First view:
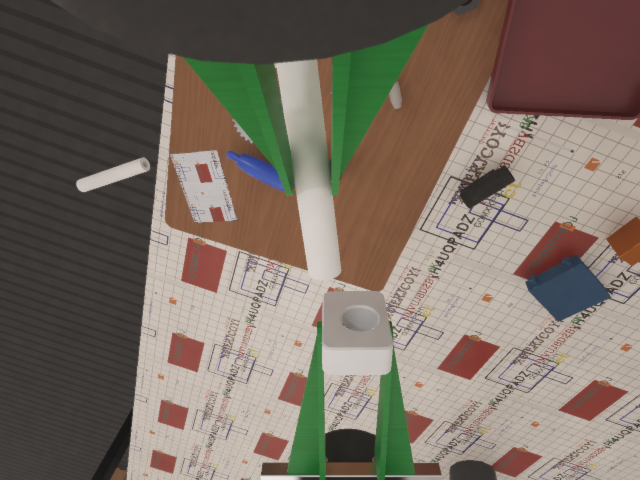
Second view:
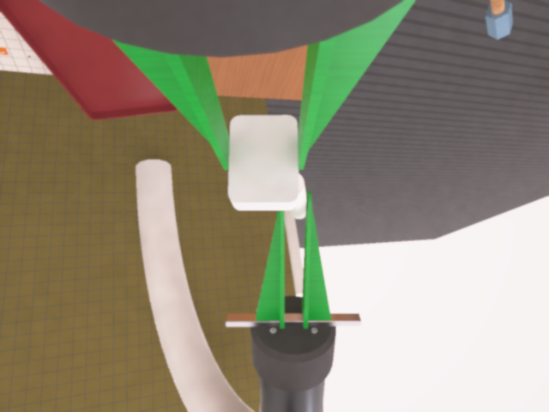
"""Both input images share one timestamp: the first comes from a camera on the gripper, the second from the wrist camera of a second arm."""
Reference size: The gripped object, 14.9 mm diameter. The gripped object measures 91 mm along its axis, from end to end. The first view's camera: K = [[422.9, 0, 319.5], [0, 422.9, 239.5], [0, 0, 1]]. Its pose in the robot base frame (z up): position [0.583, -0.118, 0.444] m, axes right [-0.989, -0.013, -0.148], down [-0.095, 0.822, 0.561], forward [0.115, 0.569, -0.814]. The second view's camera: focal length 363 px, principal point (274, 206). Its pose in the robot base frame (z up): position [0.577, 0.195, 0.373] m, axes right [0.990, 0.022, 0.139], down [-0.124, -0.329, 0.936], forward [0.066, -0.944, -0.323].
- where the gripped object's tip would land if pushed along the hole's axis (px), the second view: (292, 168)
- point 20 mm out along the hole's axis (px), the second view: (262, 182)
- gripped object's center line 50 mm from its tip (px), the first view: (310, 164)
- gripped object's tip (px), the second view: (291, 183)
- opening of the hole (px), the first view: (359, 317)
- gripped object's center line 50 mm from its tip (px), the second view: (296, 200)
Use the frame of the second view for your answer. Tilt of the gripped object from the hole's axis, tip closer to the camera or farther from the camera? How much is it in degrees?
closer, 4 deg
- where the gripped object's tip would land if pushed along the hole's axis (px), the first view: (325, 316)
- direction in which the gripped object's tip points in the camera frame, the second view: [-0.11, -0.18, -0.98]
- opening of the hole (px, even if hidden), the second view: (260, 170)
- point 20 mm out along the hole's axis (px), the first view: (360, 283)
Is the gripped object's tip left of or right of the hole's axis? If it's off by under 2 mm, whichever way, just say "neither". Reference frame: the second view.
right
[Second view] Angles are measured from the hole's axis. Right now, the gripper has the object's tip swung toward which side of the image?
Left
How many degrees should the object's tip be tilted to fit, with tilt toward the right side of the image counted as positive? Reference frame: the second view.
6°
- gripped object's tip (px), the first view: (324, 271)
